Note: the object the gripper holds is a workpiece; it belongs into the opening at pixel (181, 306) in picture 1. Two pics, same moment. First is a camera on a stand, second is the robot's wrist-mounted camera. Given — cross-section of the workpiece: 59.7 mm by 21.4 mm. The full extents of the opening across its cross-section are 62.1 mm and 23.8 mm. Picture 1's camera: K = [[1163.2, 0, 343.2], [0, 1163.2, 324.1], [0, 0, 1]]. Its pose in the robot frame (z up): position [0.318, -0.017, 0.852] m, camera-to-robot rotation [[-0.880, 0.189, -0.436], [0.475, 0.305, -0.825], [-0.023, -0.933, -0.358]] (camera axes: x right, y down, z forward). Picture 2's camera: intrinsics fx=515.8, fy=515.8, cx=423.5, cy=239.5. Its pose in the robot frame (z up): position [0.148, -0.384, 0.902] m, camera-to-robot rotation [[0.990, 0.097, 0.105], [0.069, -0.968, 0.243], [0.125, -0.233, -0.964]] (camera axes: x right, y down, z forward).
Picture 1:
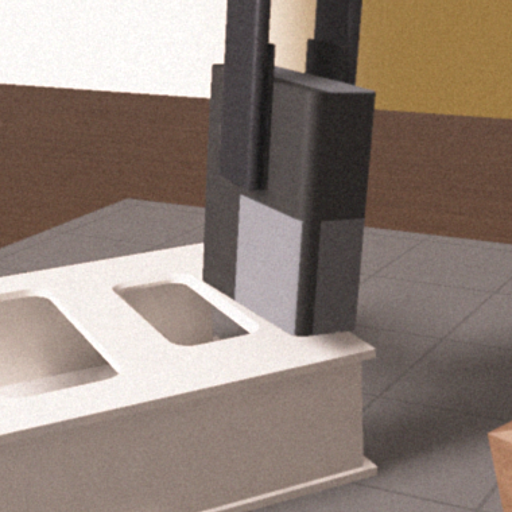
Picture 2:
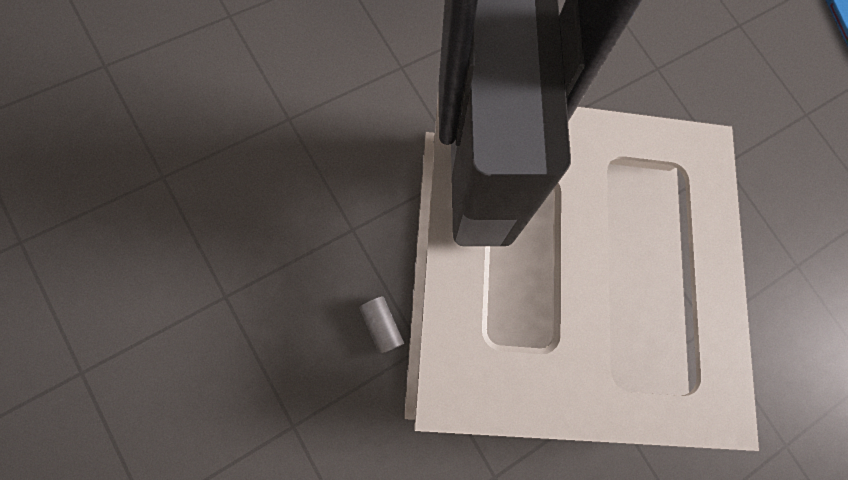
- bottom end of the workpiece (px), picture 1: (274, 303)
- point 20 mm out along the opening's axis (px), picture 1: (177, 245)
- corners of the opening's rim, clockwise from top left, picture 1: (113, 285), (181, 273), (257, 330), (181, 345)
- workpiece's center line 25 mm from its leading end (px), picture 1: (280, 220)
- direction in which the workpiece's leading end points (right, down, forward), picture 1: [-0.08, 0.95, 0.31]
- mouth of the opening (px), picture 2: (523, 257)
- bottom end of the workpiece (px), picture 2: (481, 164)
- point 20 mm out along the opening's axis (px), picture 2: (542, 245)
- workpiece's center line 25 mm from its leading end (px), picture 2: (491, 132)
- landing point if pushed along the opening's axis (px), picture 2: (477, 171)
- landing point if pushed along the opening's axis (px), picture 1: (275, 325)
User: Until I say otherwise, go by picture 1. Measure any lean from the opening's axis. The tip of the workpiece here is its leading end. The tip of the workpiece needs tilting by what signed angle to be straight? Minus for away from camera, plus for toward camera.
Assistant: -2°
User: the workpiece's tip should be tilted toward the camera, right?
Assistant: no
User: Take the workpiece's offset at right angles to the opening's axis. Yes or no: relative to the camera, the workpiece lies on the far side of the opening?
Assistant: No
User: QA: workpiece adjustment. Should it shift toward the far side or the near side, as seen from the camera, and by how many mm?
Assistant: Far side, 21.7 mm
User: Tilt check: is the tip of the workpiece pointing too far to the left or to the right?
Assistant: left
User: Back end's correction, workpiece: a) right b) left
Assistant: b
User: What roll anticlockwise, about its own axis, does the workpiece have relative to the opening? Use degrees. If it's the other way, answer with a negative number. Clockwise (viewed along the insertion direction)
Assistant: 4
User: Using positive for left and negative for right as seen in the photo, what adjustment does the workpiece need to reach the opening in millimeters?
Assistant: +28.2 mm
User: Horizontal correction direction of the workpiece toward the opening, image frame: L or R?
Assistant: L
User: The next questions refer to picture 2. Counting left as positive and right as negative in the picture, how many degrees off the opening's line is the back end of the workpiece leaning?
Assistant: 7°
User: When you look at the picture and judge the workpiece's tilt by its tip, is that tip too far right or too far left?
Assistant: The tip is too far right.
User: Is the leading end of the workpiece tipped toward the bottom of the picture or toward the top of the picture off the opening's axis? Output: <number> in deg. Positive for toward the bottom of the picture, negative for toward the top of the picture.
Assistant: 1
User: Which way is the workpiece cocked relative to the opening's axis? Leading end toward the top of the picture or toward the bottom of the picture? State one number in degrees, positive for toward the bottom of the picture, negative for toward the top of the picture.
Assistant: 1
